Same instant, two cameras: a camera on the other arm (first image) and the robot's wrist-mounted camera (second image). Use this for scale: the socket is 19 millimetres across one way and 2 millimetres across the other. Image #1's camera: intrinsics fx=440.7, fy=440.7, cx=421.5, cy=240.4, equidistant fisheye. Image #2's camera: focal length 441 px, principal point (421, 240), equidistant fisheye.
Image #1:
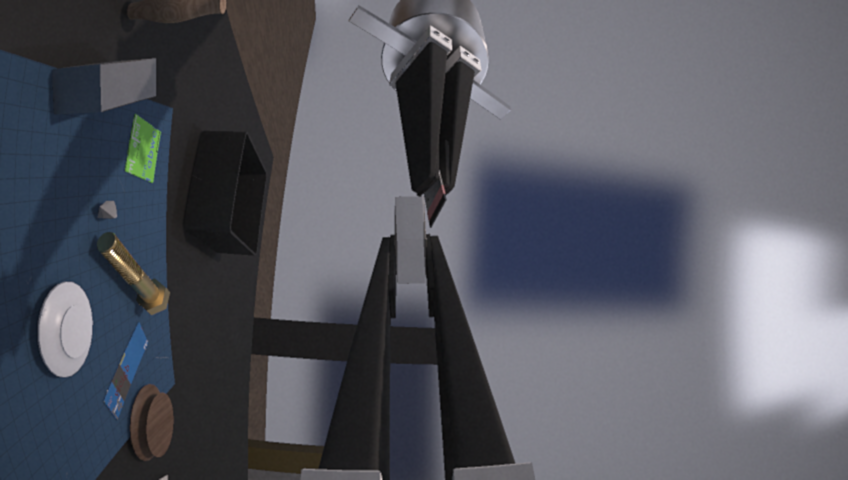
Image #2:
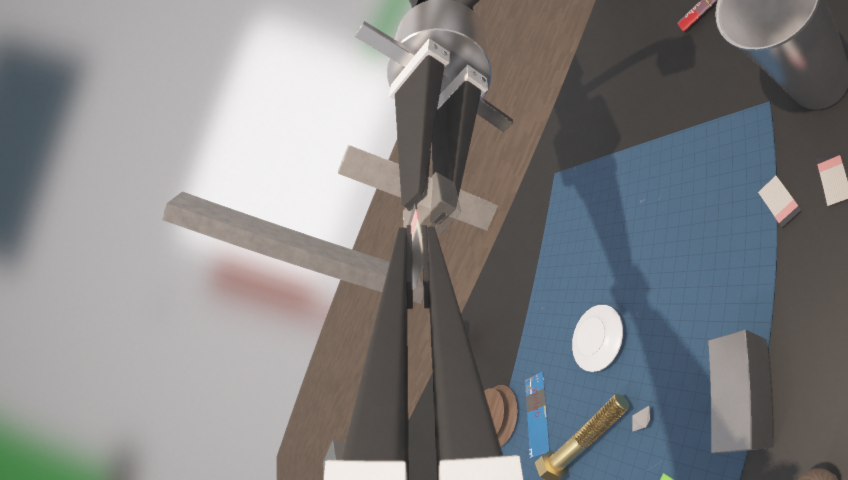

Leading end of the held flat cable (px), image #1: (438, 214)
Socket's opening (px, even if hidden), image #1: (409, 220)
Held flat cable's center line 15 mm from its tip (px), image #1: (433, 192)
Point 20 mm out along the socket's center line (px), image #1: (409, 189)
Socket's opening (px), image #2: (432, 227)
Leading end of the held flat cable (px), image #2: (410, 218)
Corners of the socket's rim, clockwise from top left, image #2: (443, 212), (446, 214), (422, 241), (418, 240)
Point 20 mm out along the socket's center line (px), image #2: (436, 256)
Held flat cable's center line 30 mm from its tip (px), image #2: (418, 268)
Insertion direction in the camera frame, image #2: [-0.06, -0.65, 0.76]
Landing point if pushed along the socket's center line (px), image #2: (410, 215)
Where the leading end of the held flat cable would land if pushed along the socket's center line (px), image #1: (438, 218)

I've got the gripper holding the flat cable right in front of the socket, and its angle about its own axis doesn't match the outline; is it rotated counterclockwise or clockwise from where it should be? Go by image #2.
It's rotated 21° counterclockwise from where it should be.

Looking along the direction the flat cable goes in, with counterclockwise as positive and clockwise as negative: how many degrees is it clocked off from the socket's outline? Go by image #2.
21°

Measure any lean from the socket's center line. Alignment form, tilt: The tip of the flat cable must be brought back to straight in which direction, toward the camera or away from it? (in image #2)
The tip must be brought back 4° away from the camera.

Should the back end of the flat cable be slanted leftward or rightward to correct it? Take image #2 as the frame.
It should be slanted leftward.

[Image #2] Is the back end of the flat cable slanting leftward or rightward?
It slants rightward.

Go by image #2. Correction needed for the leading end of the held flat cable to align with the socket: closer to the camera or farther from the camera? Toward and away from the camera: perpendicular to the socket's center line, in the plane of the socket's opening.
Farther

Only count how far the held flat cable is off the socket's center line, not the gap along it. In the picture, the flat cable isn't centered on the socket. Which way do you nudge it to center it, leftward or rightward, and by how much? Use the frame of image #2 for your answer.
Rightward, 9.2 mm

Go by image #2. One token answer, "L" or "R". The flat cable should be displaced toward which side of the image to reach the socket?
R

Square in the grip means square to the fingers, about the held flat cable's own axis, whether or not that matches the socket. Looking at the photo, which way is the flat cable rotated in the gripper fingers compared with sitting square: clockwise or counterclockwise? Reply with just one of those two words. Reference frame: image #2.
clockwise
